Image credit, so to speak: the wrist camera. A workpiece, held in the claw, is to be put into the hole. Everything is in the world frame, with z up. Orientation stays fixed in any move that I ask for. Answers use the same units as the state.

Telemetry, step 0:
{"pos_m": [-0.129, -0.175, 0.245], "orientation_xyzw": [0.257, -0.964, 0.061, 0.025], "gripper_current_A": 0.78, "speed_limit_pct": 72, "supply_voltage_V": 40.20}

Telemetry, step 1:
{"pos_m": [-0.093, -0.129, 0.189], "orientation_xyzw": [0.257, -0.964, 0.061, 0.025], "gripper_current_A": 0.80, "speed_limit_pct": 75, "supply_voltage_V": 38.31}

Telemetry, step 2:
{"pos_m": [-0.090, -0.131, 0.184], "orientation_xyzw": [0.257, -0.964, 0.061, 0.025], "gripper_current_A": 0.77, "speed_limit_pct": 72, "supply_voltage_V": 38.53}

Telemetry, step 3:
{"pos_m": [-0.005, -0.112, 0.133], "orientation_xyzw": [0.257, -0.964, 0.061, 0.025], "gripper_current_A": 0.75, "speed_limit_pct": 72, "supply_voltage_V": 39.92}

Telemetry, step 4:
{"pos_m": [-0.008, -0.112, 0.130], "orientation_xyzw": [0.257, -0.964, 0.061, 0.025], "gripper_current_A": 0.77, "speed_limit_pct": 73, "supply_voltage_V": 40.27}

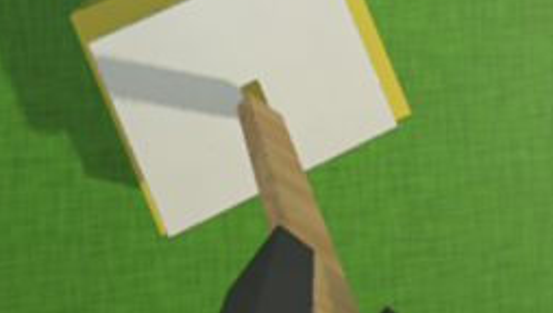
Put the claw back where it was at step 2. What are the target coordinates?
[-0.090, -0.131, 0.184]
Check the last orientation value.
[0.257, -0.964, 0.061, 0.025]
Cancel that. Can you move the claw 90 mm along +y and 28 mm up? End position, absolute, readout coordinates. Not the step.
[-0.008, -0.022, 0.158]
